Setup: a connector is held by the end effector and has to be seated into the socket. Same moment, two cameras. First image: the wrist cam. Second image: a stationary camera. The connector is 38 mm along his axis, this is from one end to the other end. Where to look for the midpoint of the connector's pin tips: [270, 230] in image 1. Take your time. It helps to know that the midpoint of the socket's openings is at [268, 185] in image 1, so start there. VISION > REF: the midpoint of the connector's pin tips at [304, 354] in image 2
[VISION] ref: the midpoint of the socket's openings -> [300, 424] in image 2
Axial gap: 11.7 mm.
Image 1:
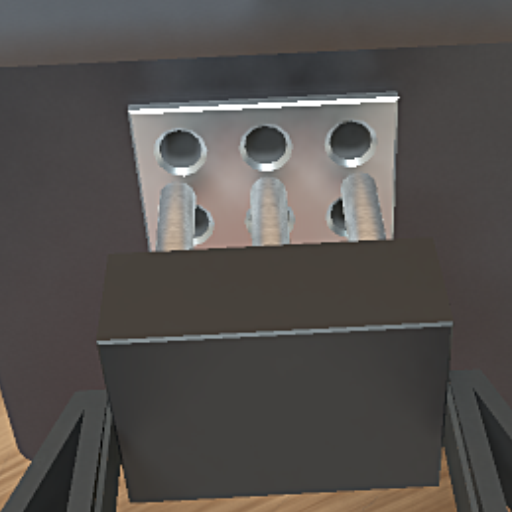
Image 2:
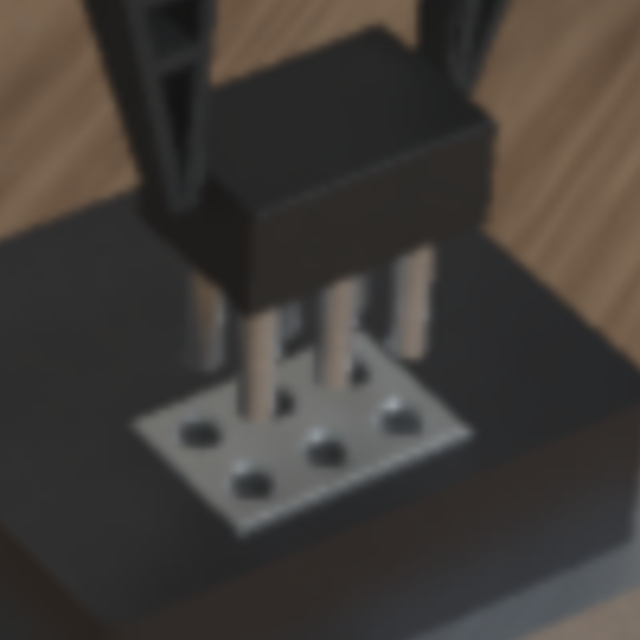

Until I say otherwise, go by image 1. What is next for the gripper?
It's lined up and straight, so push it straight in.
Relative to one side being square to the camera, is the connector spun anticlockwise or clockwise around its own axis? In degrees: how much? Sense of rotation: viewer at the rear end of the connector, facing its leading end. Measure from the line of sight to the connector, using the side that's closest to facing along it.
Anticlockwise, 0.2 deg
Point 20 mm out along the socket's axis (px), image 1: [272, 266]
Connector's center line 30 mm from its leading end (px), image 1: [278, 375]
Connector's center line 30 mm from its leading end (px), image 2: [316, 165]
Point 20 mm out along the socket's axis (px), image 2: [307, 303]
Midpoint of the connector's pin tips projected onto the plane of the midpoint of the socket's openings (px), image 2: [300, 424]
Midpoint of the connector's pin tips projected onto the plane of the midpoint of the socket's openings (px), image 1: [268, 185]
